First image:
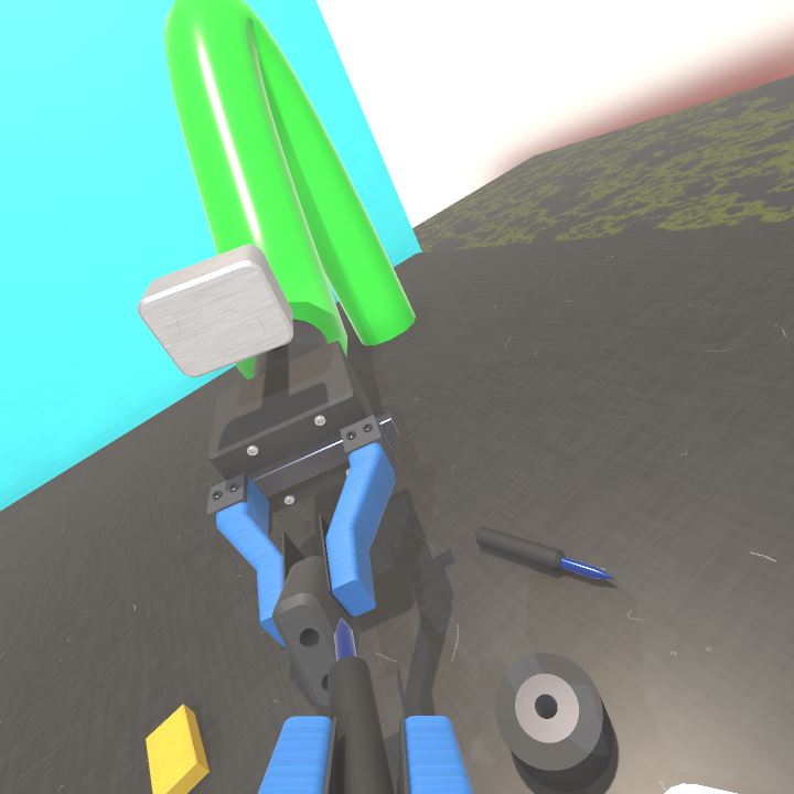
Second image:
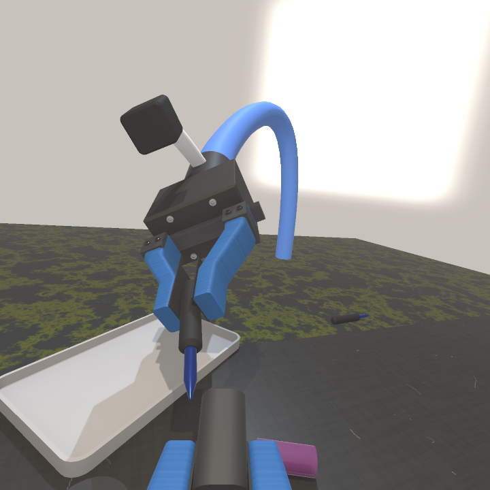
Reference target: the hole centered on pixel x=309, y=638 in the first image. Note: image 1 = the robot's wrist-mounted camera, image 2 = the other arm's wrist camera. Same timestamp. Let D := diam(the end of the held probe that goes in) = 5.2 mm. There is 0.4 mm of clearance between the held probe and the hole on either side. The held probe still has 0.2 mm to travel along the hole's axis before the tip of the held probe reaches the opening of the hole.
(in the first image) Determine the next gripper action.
Swing the held probe's back end 9 degrees to the left, pivoting on its tip. Shift the held probe 8.2 mm to the left and 7.5 mm further from the camera. Then push it straight in.
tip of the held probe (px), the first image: [341, 619]
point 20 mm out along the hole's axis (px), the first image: [297, 686]
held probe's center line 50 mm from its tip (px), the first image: [361, 770]
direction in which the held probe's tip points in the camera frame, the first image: [-0.19, -0.09, 0.98]
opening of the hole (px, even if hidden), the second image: [221, 403]
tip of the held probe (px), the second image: [190, 400]
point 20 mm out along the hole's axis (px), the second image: [223, 355]
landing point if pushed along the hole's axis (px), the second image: [190, 400]
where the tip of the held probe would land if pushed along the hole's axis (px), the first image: [341, 618]
